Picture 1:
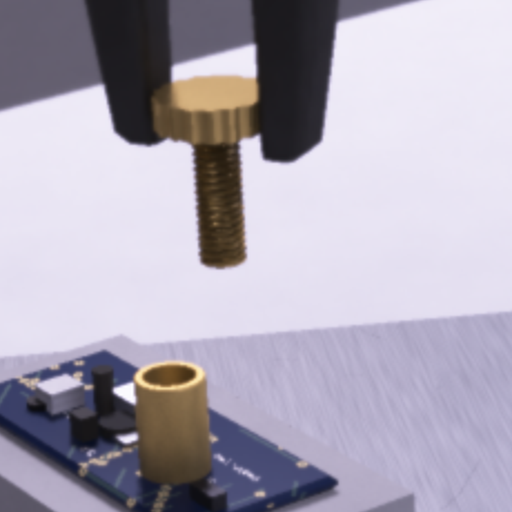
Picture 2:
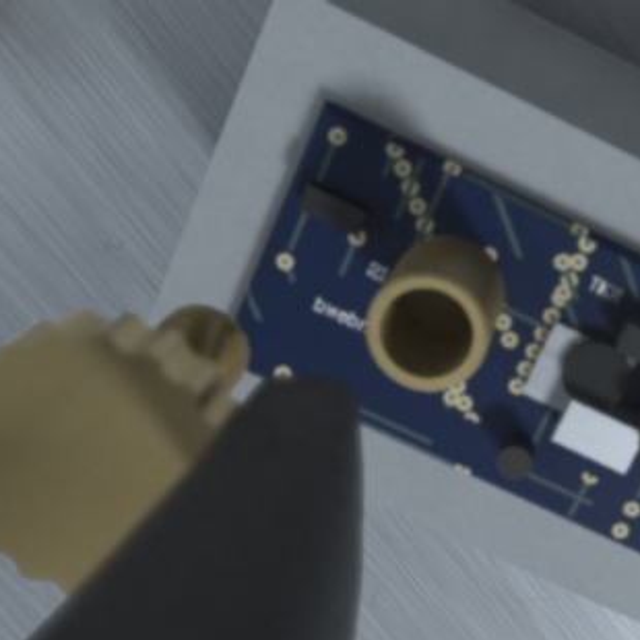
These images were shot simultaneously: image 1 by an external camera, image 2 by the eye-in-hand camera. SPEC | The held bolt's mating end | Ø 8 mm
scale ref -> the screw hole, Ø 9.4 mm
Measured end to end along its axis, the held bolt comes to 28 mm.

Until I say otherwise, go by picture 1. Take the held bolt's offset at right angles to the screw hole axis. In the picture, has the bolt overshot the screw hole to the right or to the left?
It has overshot to the right.

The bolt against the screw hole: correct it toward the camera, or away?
away

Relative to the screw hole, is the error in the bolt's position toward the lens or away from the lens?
Toward the lens
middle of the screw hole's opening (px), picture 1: (169, 375)
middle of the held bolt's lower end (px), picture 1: (223, 260)
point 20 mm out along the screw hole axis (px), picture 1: (161, 263)
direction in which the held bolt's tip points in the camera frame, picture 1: [0.07, 0.96, 0.27]
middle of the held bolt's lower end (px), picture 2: (203, 349)
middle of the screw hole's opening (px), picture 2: (426, 333)
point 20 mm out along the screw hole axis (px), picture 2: (393, 397)
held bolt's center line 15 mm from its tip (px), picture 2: (147, 407)
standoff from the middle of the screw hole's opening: 24.5 mm
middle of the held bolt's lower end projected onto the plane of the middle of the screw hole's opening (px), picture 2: (272, 277)
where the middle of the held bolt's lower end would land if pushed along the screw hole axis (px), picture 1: (231, 402)

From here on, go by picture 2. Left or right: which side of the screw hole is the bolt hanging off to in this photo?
left

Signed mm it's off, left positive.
14.8 mm
